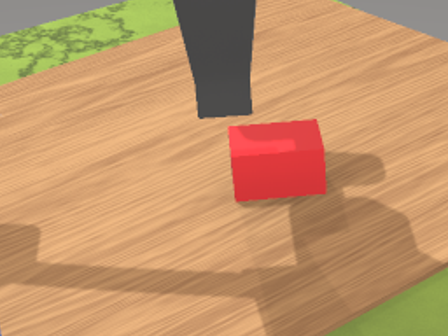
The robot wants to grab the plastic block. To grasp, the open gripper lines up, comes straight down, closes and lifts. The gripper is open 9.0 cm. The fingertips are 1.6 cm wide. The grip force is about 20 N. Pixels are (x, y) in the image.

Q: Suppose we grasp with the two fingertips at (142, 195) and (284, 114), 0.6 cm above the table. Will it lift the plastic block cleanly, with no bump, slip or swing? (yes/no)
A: no
